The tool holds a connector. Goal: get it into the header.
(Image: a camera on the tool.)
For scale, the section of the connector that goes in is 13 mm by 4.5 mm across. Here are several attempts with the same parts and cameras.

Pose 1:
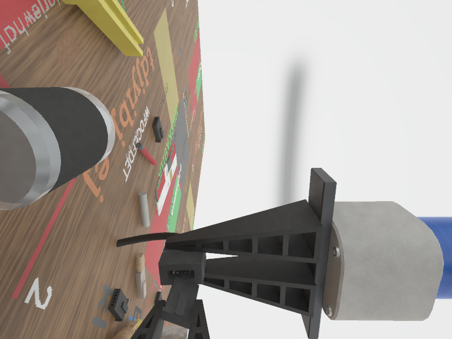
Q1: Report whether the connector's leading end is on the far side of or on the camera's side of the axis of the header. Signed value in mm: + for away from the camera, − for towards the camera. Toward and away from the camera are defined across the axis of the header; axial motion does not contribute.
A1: 4.4

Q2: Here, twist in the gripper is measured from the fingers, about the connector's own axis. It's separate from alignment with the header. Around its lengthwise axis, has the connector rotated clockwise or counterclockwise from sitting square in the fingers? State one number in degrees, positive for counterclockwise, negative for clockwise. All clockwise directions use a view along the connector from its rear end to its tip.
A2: -24

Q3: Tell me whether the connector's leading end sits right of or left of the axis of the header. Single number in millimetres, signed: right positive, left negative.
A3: 3.5

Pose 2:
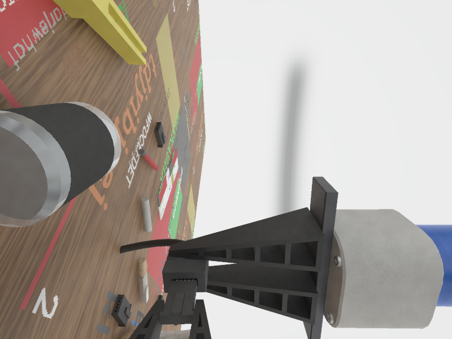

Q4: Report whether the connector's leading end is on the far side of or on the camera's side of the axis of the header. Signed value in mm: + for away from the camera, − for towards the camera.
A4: 0.0

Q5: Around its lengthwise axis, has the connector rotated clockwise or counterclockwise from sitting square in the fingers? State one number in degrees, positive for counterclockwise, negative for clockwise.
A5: 0

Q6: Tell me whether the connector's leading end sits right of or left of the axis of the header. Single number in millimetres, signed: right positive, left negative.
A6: 0.0

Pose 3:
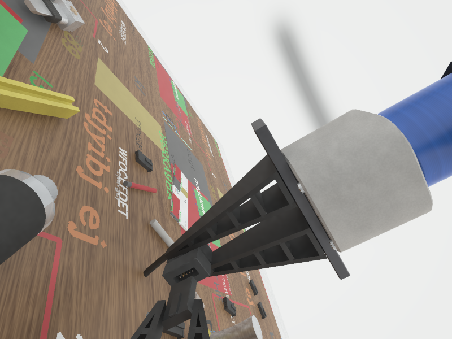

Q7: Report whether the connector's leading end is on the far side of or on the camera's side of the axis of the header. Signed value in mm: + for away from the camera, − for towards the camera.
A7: 0.2

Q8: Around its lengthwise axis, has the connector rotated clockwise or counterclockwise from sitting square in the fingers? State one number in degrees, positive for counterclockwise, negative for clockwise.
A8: 30

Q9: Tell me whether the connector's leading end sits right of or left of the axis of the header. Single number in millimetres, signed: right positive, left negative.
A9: -0.2

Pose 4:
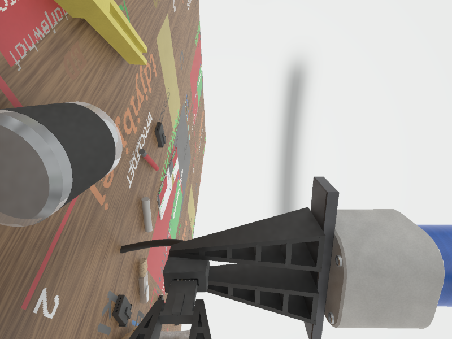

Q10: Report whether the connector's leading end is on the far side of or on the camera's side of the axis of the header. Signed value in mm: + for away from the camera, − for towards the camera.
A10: 0.1

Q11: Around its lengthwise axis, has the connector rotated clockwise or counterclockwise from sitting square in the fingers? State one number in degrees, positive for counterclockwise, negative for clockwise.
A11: 0

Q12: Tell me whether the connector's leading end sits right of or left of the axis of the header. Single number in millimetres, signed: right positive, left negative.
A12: -0.2

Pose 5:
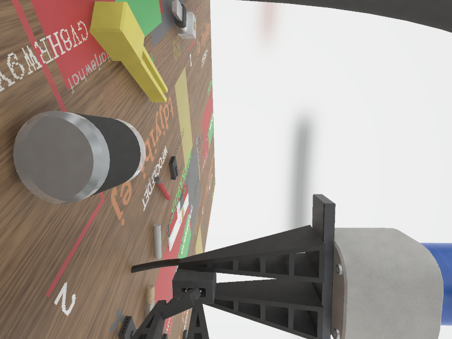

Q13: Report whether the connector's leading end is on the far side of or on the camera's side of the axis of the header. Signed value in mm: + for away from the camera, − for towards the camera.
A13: -1.3

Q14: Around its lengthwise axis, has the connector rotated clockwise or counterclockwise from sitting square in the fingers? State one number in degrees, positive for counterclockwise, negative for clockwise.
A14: 22

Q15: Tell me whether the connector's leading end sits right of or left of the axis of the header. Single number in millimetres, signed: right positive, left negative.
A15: -2.0

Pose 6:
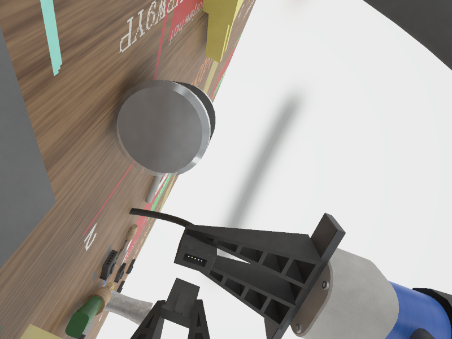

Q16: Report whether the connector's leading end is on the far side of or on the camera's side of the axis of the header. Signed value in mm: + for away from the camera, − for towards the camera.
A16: 1.0

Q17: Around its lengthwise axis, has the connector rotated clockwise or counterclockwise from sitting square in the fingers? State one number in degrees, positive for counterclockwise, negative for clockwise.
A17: -22

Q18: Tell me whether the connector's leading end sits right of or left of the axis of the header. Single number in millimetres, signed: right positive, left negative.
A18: -1.8

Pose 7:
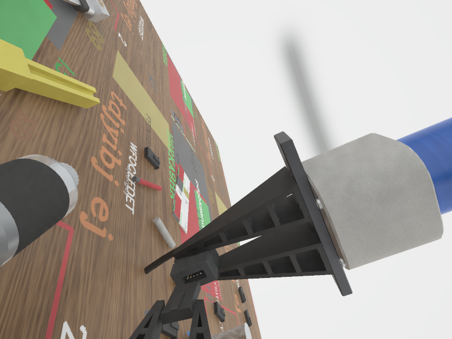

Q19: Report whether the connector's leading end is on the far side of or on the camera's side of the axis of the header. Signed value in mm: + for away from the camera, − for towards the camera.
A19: 1.0

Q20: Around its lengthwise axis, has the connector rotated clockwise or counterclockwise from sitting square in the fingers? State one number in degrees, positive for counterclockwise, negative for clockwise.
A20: 16

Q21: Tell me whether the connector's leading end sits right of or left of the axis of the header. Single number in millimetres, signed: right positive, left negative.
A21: -1.9

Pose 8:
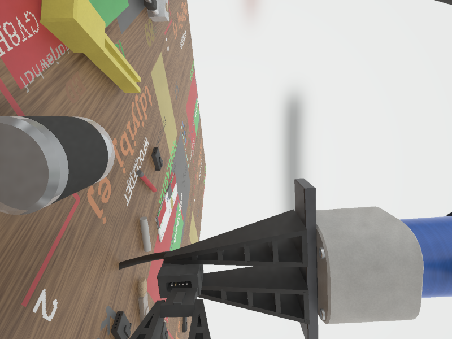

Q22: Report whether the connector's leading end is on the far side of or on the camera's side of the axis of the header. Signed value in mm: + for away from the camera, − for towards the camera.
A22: -1.1

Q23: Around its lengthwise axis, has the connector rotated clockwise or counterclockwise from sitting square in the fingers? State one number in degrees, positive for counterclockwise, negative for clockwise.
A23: 0

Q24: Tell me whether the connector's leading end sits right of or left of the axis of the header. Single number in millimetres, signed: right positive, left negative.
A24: 3.9
